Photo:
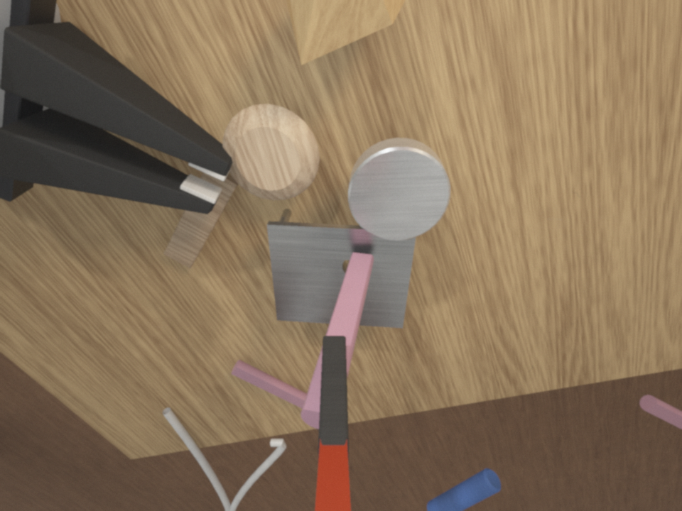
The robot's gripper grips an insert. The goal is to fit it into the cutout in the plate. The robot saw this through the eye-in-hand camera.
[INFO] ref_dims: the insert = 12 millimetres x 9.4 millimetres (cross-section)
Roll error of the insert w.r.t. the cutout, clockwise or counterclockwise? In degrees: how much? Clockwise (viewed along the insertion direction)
0°
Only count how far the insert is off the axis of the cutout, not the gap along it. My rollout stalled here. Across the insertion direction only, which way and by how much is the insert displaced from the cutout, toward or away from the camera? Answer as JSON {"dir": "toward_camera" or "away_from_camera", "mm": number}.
{"dir": "toward_camera", "mm": 8.8}
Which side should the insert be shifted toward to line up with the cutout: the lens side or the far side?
the far side
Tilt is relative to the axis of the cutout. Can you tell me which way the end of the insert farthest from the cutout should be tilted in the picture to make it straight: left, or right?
Right
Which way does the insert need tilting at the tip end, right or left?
Left
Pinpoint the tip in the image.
(362, 259)
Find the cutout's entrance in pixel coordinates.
(354, 266)
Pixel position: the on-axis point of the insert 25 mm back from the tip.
(354, 288)
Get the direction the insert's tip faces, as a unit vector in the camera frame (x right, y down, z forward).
[0.20, -0.55, 0.81]
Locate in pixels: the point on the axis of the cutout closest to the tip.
(354, 272)
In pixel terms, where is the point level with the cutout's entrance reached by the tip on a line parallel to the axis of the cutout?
(362, 253)
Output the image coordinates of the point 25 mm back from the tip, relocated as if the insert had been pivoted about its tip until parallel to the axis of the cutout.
(360, 289)
